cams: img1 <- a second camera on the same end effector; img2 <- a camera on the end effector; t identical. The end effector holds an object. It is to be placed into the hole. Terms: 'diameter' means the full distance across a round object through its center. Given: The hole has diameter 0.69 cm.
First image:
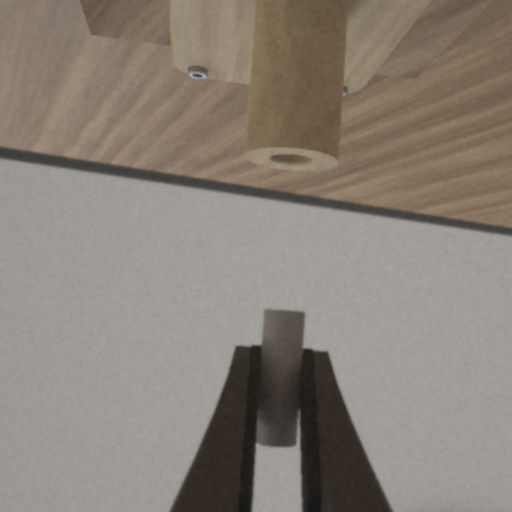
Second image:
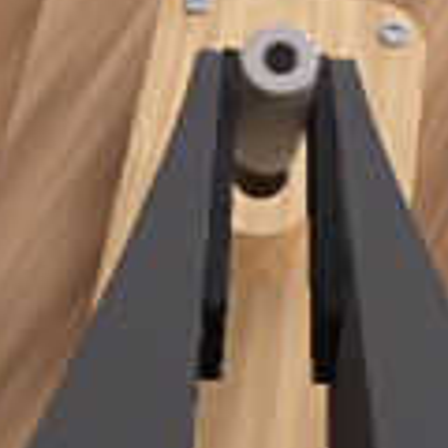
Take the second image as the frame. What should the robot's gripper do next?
Shift the object 6.0 mm farther from the camera. Then push it straight in.
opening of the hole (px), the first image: x=291, y=159
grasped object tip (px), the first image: x=284, y=310
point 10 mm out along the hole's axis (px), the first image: x=287, y=219
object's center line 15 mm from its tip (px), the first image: x=278, y=406
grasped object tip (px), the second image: x=266, y=142
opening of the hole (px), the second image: x=260, y=171
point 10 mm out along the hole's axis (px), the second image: x=264, y=141
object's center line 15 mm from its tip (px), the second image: x=276, y=85
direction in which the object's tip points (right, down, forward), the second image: [-0.11, 0.45, 0.89]
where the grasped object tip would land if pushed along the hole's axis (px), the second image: x=255, y=219
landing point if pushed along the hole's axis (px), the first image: x=295, y=151

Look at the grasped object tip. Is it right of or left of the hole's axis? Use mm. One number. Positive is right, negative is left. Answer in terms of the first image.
0.4
